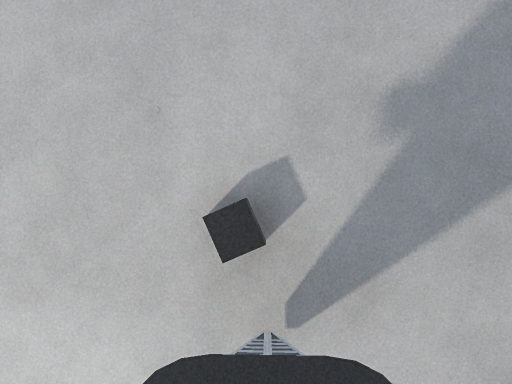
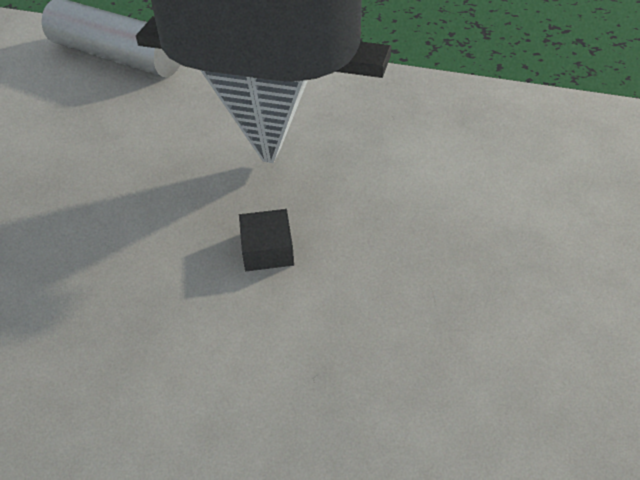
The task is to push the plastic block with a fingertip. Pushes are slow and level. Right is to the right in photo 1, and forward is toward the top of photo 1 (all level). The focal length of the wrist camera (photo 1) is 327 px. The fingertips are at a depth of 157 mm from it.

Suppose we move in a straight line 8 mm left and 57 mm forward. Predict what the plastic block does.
It slides, and turns counterclockwise by about 45° (seen from above).

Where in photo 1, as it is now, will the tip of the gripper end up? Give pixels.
(250, 225)

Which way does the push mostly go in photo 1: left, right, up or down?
up

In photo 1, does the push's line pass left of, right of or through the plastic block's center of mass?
Right of it
